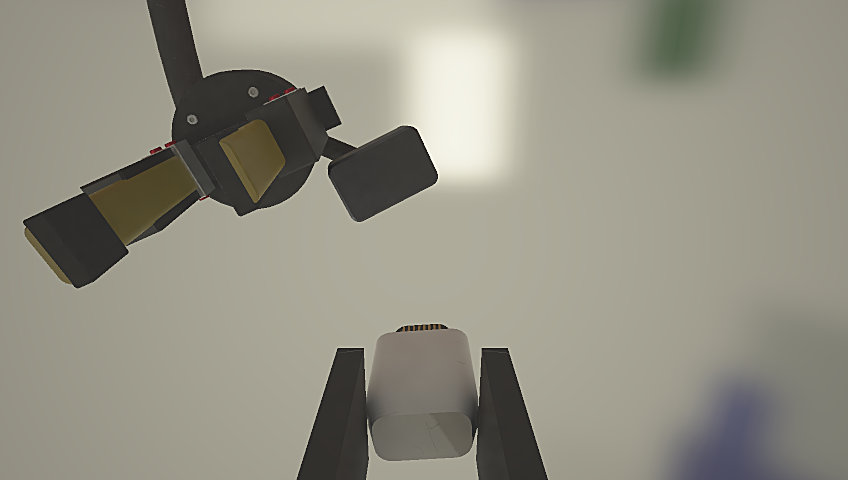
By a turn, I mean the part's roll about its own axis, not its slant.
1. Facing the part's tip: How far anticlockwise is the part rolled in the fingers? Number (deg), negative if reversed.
-4
